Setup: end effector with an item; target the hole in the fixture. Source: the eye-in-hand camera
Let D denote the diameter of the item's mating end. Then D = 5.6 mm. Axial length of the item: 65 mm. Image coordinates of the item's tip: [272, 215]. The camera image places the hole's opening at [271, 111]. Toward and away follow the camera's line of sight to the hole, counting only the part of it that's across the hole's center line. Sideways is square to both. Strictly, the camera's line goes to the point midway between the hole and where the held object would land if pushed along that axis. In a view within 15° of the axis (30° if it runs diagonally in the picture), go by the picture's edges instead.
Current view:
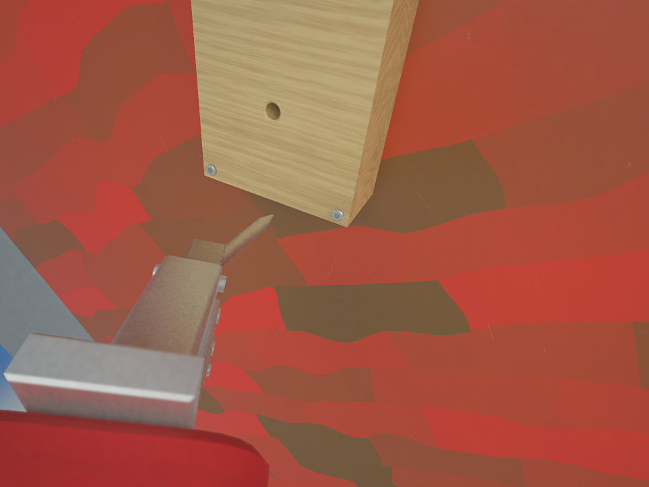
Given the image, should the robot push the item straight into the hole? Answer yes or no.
No. Tilt the item's rear end 2° away from the viewer, pivoting on its tip. Move the item 36.9 mm toward the top of the picture and 17.8 mm toward the viewer. Then guide it straight in.
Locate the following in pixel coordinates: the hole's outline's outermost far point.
[266, 116]
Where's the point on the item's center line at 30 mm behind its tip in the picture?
[234, 247]
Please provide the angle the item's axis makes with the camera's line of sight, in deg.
41°
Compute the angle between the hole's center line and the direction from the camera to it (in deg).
35°
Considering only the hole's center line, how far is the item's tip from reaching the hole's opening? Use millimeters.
18.8 mm
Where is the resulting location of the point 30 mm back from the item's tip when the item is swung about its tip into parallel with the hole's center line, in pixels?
[233, 249]
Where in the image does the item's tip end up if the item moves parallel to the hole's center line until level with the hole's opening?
[292, 197]
